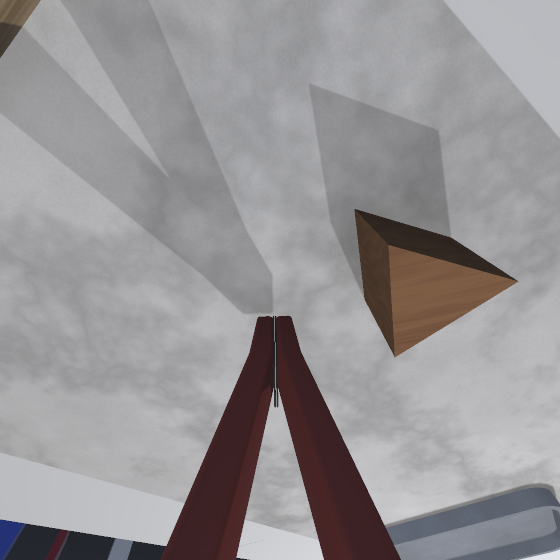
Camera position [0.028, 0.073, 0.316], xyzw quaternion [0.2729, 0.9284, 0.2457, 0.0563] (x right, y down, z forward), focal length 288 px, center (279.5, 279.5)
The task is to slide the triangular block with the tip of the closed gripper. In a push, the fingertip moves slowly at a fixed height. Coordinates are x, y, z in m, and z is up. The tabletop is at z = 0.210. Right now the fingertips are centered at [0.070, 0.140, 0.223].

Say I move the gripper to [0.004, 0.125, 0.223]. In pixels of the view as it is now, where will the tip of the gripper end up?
[415, 222]

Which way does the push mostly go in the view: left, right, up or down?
right

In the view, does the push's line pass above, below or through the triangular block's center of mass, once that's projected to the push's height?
Above it

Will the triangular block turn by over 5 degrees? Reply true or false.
true

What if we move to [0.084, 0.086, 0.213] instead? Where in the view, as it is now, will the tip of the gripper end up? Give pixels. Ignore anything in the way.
[165, 241]

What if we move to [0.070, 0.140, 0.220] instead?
[274, 331]

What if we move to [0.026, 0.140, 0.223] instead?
[371, 286]

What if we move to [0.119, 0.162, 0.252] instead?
[201, 472]

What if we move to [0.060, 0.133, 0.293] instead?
[306, 539]
